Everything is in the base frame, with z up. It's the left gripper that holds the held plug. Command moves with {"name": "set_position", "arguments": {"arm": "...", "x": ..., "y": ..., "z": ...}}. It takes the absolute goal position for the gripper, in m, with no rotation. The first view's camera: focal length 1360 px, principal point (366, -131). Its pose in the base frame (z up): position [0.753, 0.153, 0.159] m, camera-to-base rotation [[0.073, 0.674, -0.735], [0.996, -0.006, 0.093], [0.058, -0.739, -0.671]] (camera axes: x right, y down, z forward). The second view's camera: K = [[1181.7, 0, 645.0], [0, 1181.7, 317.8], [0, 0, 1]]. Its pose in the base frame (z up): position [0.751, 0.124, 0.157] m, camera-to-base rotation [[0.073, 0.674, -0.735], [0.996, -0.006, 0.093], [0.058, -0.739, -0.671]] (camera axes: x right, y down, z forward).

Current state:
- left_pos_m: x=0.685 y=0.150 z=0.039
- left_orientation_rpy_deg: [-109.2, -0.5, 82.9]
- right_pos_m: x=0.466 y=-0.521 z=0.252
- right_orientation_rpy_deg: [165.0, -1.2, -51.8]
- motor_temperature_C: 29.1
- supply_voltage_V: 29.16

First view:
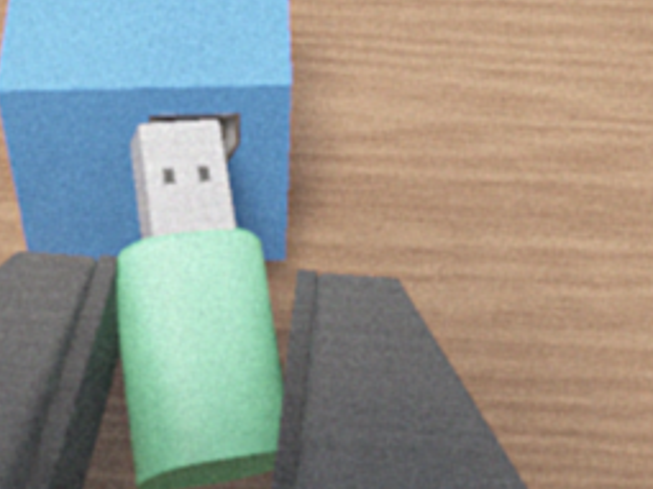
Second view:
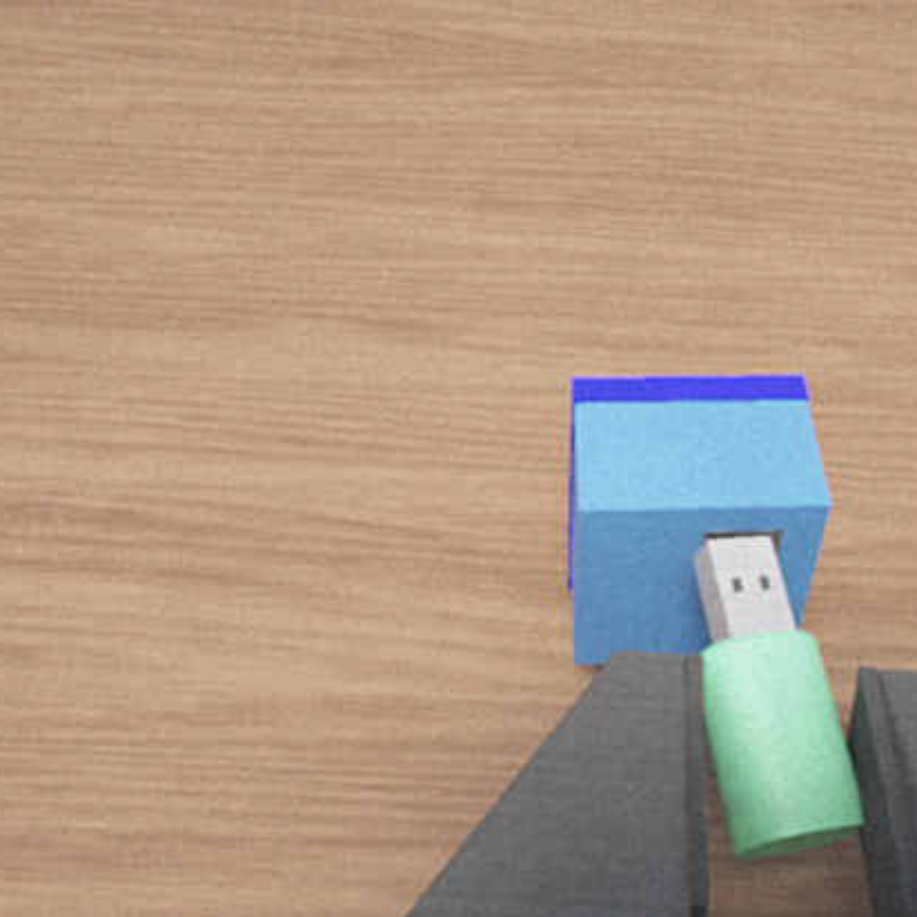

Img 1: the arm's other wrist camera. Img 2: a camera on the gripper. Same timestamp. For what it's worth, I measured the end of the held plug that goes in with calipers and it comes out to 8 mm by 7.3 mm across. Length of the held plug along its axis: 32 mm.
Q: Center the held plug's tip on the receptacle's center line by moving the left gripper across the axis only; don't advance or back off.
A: {"name": "set_position", "arguments": {"arm": "left", "x": 0.685, "y": 0.152, "z": 0.035}}
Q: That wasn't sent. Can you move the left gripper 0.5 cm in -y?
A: {"name": "set_position", "arguments": {"arm": "left", "x": 0.685, "y": 0.145, "z": 0.039}}
